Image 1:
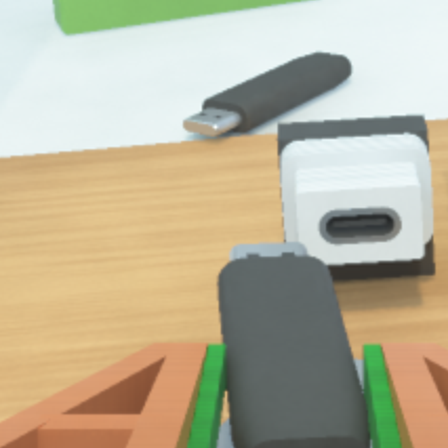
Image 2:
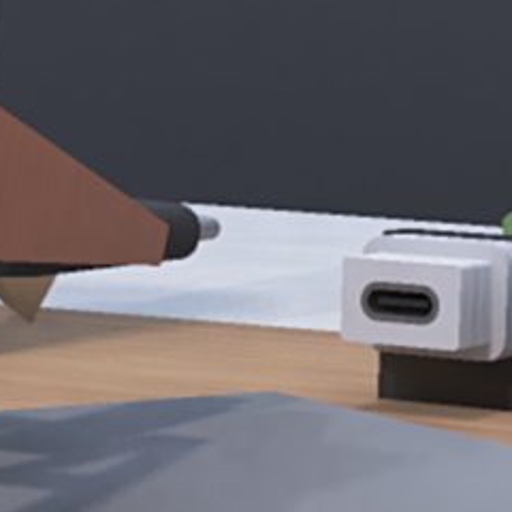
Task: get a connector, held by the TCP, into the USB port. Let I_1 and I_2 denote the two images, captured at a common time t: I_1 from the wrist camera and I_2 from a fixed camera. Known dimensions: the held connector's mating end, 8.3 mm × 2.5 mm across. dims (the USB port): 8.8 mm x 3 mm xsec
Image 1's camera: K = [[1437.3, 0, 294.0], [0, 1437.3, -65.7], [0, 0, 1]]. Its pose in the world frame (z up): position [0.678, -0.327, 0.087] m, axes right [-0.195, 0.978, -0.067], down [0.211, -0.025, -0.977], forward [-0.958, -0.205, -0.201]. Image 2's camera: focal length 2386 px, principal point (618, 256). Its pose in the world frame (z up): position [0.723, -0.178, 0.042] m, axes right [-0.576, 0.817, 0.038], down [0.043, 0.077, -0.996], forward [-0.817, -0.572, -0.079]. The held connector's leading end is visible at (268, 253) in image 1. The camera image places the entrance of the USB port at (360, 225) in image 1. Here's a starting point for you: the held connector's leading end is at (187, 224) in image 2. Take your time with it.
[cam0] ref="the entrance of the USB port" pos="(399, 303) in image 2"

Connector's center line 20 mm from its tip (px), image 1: (284, 341)
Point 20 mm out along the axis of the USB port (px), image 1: (368, 296)
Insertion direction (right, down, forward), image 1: [0.00, -0.20, 0.98]
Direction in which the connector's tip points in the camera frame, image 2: [0.32, -0.06, 0.95]
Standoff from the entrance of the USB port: 29 mm
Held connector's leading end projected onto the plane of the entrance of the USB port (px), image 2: (325, 213)
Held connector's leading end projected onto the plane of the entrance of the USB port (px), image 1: (272, 157)

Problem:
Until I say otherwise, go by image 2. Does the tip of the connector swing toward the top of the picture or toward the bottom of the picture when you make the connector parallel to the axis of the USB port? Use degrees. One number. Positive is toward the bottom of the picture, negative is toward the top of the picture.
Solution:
1

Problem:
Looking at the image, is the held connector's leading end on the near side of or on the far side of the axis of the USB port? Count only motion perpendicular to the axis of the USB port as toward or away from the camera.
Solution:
Far side

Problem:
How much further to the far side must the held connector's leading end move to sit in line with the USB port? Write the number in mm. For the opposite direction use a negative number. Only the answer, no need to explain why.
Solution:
-9

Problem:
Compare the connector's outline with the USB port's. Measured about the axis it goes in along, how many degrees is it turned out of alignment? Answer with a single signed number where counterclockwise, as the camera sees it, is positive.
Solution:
-4 degrees

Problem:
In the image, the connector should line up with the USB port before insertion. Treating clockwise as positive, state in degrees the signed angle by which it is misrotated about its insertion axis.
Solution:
+4°

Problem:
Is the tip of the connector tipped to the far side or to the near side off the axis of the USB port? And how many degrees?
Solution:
5 degrees to the far side

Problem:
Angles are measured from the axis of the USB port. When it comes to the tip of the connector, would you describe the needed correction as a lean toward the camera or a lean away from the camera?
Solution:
Toward
